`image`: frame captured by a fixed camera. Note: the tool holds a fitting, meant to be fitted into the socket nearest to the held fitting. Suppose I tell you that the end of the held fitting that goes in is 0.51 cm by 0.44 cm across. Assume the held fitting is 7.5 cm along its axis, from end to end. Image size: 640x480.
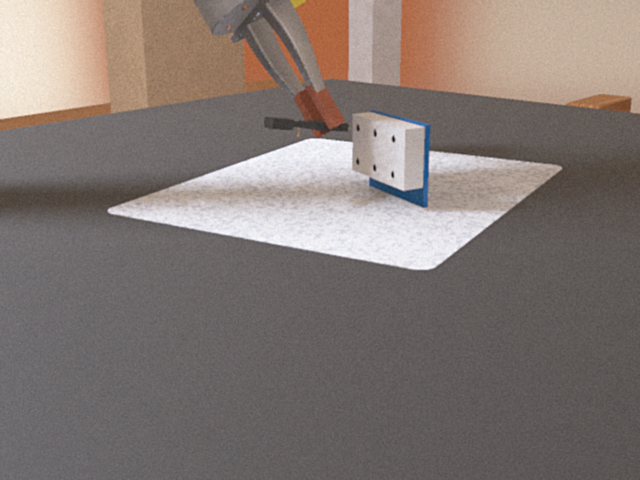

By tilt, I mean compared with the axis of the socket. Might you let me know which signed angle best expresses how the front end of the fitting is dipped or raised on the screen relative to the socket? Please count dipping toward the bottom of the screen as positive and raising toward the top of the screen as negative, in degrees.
+7.4°

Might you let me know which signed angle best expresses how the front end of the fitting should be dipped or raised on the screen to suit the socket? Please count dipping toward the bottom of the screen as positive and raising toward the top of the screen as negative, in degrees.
-7.4°

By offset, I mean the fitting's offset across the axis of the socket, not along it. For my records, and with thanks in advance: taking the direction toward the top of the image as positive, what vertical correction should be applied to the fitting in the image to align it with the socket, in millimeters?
-1.5 mm

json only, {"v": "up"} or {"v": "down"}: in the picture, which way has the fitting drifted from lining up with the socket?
{"v": "up"}

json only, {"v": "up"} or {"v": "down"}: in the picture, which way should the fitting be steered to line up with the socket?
{"v": "down"}

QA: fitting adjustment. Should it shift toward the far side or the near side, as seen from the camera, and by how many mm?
Near side, 7.3 mm

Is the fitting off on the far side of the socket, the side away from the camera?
Yes

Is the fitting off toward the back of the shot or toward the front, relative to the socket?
Toward the back

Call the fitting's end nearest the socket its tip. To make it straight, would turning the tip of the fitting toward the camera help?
Yes

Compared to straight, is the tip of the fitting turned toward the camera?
No

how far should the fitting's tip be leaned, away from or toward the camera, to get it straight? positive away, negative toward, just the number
-5.5°
